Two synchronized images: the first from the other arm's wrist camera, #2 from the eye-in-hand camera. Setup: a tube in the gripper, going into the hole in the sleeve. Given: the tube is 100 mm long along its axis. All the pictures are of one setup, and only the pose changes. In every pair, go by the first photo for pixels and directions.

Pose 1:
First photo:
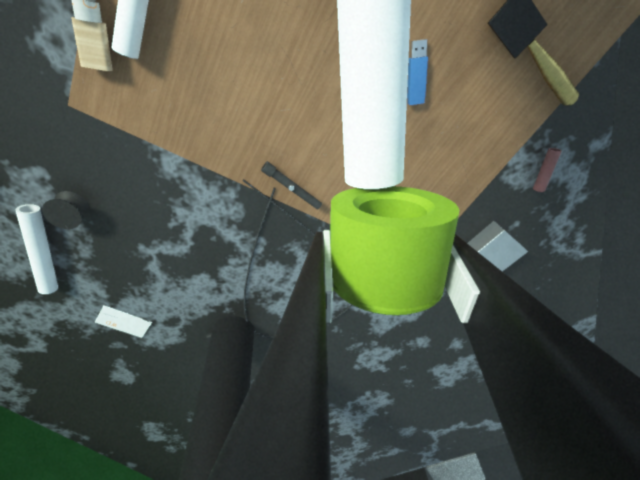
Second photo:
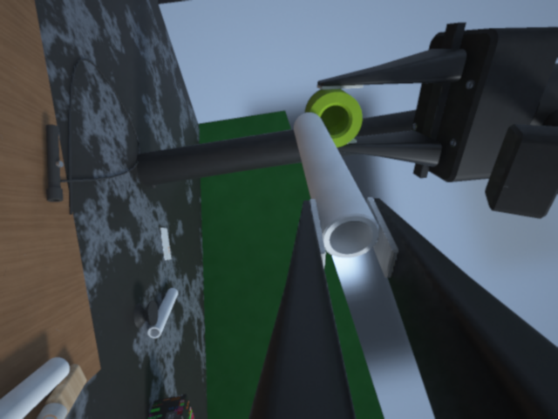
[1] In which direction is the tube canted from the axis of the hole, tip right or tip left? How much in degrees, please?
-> Right, 4.0°

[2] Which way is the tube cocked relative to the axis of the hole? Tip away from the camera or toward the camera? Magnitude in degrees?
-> Away, 3.1°

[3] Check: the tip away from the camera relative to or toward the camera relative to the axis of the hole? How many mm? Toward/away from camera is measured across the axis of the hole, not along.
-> Away, 14.8 mm

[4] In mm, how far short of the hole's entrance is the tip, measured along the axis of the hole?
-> 2.2 mm

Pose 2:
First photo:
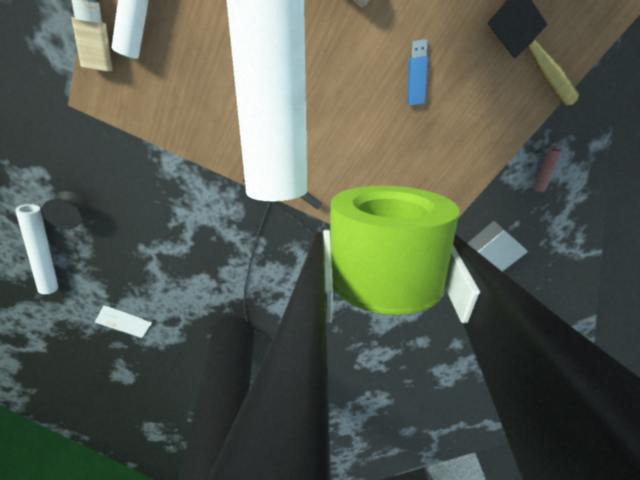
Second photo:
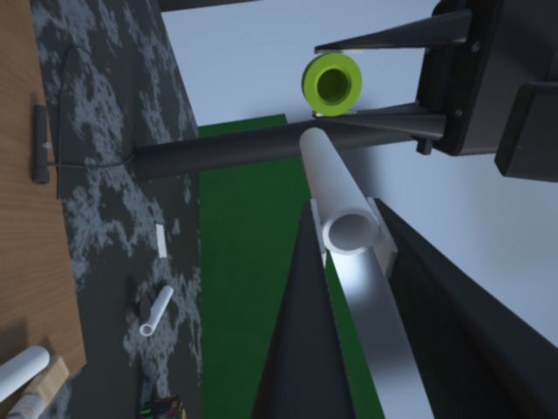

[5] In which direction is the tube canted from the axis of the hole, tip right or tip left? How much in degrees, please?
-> 0.0°

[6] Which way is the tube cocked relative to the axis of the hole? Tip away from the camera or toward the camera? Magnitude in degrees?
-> 0.0°

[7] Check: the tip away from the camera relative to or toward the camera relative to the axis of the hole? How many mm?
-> Away, 8.1 mm

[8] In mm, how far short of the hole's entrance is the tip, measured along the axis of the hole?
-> 0.4 mm

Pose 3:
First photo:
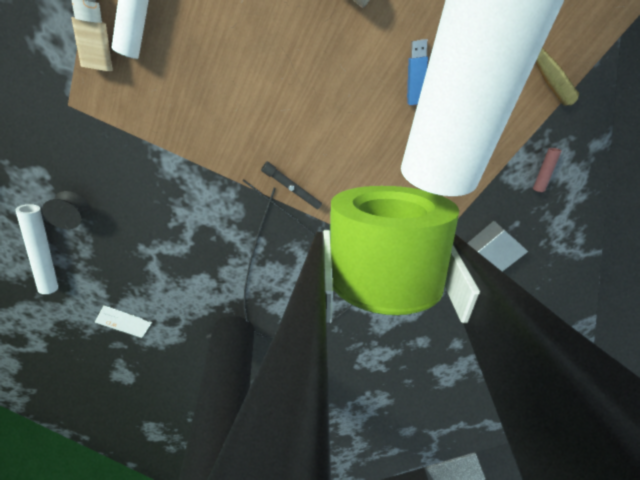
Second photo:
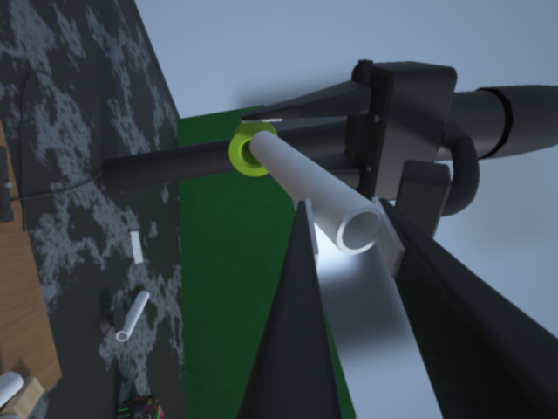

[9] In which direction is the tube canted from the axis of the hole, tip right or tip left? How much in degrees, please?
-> Left, 8.5°

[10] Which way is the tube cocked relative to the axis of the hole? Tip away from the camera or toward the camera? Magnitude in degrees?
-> Away, 15.6°

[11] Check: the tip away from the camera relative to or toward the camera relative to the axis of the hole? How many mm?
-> Toward, 3.8 mm

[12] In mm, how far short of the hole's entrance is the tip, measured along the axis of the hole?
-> 9.3 mm
